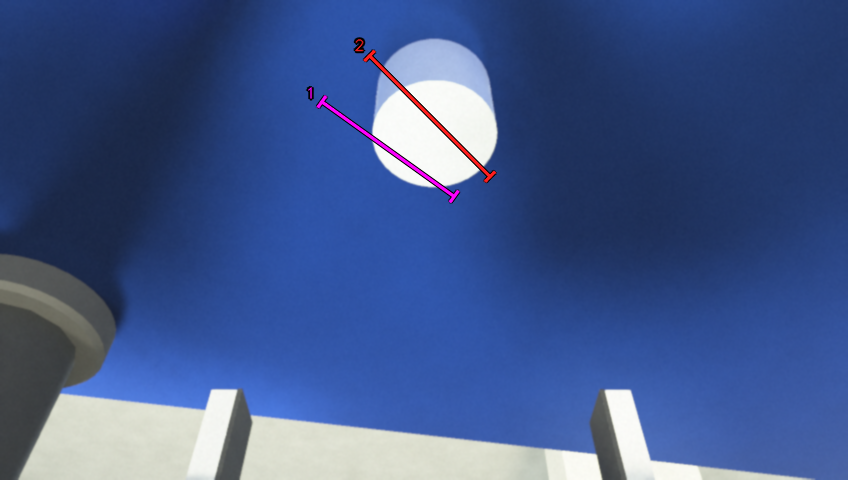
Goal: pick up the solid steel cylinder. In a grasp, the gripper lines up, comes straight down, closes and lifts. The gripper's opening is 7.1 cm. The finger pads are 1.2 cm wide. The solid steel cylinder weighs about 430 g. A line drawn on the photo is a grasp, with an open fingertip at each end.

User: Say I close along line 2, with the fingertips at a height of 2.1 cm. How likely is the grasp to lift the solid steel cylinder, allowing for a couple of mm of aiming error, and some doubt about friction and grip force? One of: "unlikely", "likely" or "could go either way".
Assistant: likely
